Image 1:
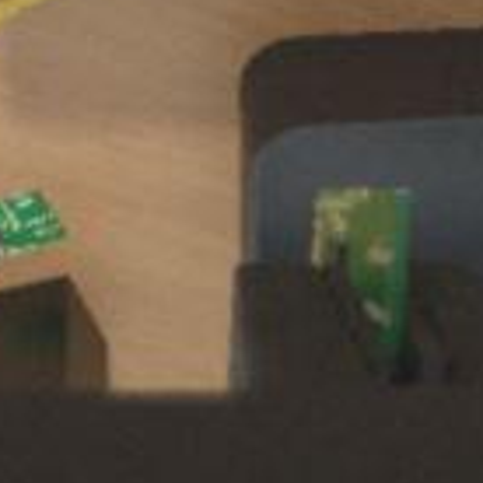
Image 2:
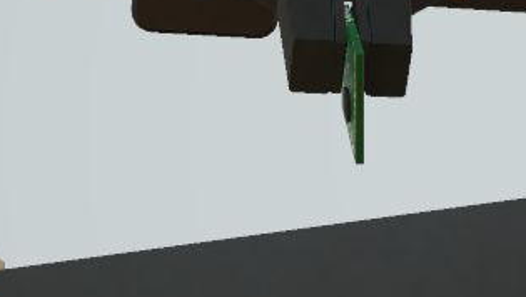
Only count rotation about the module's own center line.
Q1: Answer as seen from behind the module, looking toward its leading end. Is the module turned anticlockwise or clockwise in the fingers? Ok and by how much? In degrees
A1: clockwise, 4°
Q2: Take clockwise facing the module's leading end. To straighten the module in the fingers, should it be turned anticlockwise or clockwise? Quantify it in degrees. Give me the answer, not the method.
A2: clockwise, 4°
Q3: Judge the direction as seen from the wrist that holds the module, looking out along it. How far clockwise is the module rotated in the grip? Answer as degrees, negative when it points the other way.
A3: 4
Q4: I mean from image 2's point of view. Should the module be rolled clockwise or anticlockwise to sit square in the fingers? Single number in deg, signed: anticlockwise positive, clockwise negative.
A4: -4
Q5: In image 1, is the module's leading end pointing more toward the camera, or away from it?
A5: away
